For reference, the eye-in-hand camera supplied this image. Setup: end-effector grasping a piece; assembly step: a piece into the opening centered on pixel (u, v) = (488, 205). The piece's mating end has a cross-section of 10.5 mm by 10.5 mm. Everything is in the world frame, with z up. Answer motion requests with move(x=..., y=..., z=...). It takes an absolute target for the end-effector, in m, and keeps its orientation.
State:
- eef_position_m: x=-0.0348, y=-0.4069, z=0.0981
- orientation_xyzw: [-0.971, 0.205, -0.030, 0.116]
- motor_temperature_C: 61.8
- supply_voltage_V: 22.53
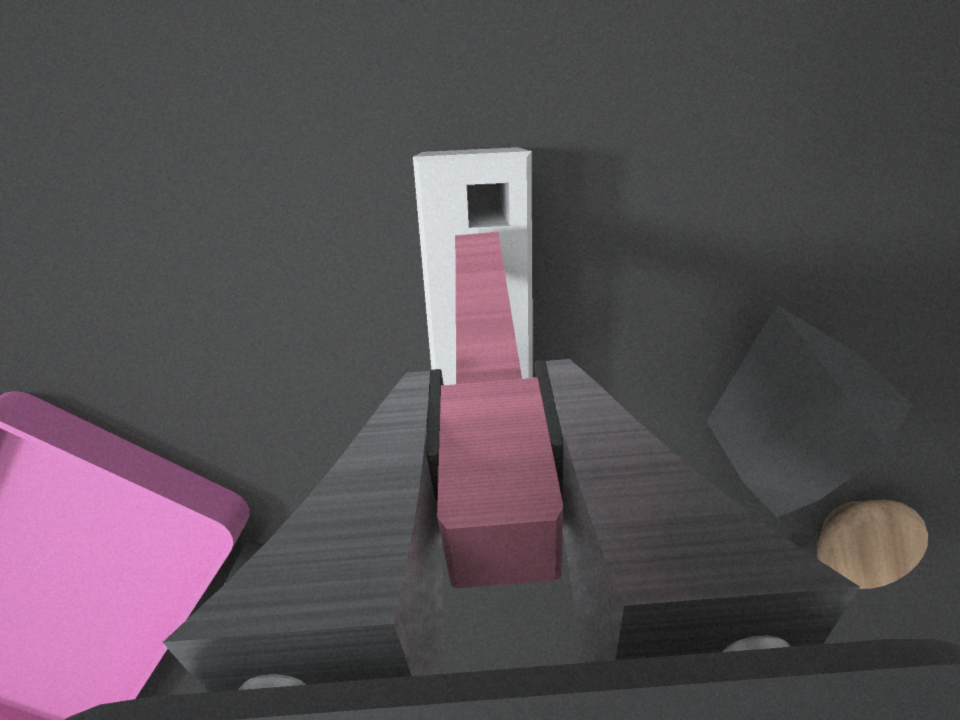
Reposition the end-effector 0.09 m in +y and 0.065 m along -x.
move(x=-0.0998, y=-0.3169, z=0.0981)
